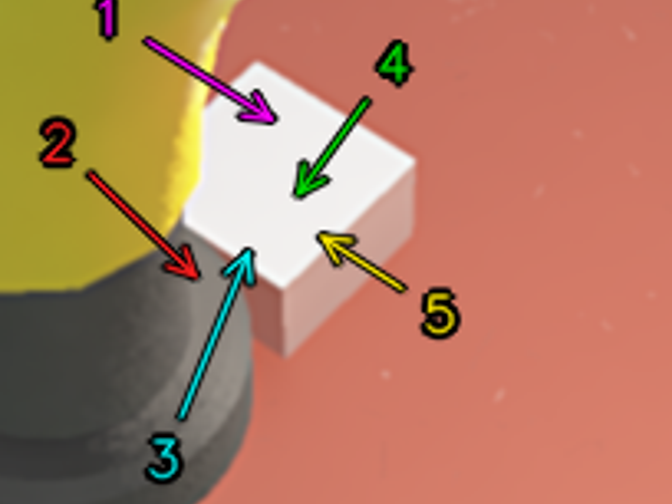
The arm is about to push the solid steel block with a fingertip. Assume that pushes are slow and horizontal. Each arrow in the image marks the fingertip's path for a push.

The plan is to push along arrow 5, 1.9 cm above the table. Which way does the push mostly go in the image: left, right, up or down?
left

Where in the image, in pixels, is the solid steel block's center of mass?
(270, 209)

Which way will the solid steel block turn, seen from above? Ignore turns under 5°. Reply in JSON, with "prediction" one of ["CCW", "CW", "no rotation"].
{"prediction": "no rotation"}
